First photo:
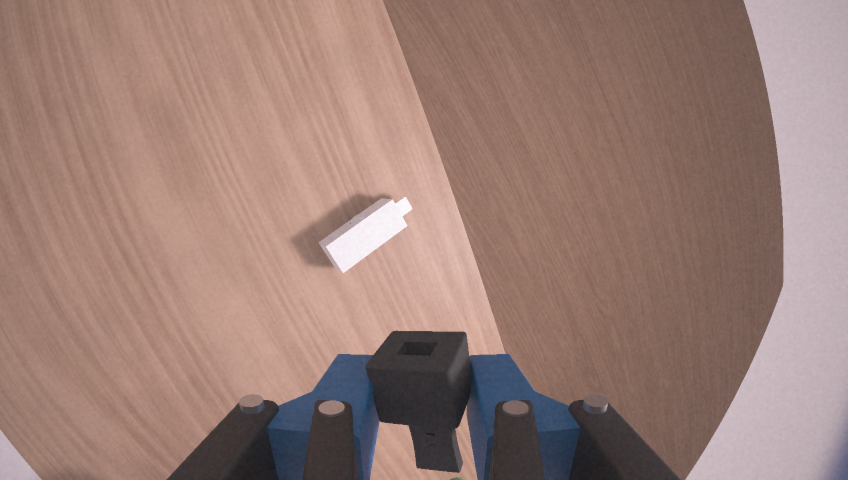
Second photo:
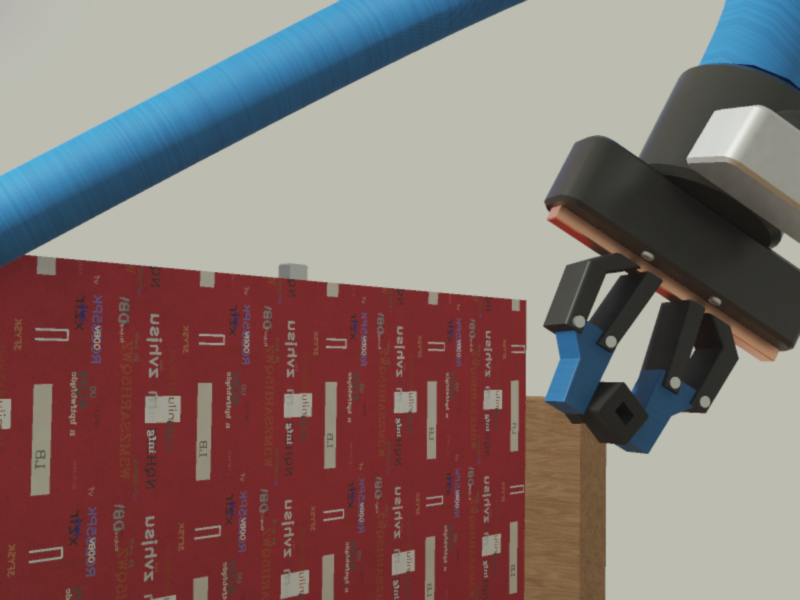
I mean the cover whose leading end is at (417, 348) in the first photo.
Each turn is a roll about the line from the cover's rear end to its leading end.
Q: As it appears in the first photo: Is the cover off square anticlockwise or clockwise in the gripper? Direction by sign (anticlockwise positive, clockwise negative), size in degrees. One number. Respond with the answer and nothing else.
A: -18
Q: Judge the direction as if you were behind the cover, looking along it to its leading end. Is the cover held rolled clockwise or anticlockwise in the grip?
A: Anticlockwise
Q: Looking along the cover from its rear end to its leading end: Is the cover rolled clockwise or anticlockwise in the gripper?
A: Anticlockwise
